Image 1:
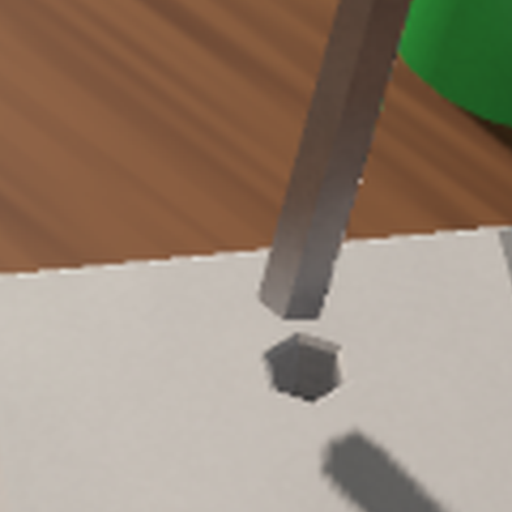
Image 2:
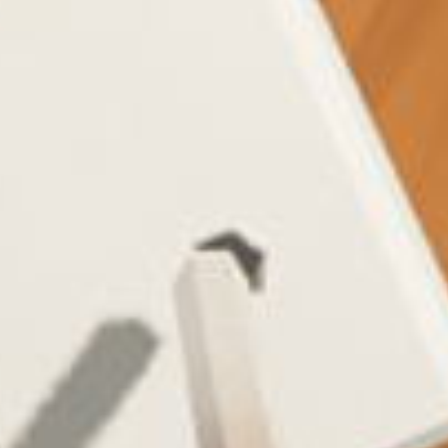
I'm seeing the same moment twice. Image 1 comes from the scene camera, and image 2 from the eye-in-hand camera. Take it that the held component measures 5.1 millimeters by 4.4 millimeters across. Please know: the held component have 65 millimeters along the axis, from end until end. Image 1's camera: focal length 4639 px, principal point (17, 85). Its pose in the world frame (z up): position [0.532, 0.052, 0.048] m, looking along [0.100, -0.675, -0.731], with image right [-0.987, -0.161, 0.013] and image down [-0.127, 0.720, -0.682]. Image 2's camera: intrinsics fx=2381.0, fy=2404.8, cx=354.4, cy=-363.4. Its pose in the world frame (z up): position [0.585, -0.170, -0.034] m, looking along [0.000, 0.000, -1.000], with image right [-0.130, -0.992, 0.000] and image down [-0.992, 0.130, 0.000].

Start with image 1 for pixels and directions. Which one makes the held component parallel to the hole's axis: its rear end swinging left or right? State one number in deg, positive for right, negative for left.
-8
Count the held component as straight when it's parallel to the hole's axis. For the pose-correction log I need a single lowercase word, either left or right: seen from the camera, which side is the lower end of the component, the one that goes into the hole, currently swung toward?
left
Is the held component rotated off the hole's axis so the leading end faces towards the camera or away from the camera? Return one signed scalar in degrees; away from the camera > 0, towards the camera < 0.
-7
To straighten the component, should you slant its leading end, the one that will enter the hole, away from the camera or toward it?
away
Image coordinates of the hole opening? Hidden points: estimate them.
(306, 367)
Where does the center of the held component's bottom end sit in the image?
(291, 300)
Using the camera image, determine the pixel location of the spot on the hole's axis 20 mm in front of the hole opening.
(324, 176)
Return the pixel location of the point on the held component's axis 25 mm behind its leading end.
(368, 26)
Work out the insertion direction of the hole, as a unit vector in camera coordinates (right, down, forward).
[-0.01, 0.68, 0.73]
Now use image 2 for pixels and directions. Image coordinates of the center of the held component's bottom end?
(209, 281)
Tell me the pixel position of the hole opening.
(225, 272)
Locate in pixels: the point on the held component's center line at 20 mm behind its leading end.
(234, 411)
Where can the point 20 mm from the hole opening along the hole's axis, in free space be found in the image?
(207, 358)
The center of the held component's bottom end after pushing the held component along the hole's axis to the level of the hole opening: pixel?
(215, 252)
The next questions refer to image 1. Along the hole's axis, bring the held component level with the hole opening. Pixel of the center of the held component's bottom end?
(285, 370)
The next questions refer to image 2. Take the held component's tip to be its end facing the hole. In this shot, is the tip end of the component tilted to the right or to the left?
It's tilted to the left.
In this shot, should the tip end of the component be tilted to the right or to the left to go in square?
It should be tilted to the right.
